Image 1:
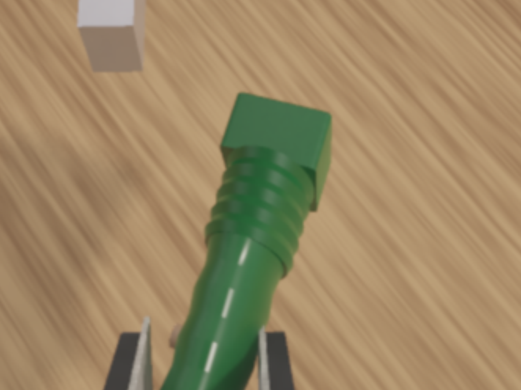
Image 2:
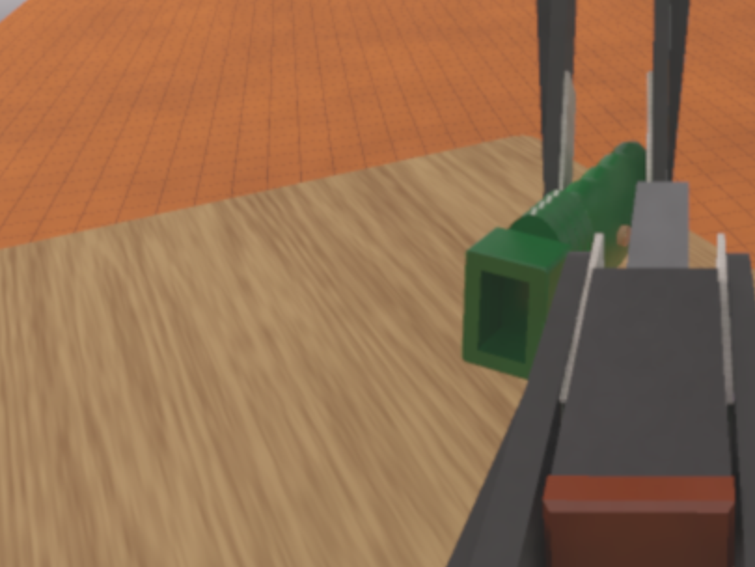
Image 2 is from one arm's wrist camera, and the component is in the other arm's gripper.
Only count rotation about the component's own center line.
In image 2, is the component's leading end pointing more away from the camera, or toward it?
toward
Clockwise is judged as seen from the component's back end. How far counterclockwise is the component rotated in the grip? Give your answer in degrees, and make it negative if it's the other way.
5.7
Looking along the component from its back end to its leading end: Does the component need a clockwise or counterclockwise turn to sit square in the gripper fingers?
clockwise
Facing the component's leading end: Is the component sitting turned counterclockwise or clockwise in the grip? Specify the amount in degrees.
clockwise, 5.7°
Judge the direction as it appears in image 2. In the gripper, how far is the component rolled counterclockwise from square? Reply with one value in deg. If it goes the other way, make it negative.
-5.7
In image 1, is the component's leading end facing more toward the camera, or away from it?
away
